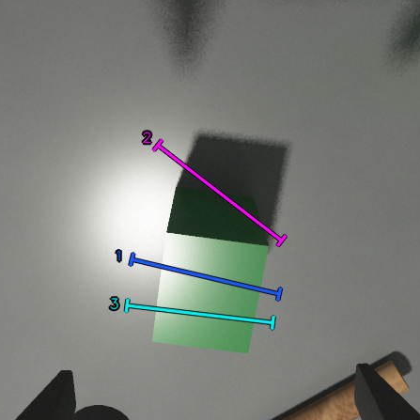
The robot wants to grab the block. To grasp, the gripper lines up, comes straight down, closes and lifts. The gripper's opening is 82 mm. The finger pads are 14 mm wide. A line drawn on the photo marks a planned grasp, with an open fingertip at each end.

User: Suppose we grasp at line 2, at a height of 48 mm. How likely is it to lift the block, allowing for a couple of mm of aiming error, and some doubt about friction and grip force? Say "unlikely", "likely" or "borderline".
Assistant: unlikely
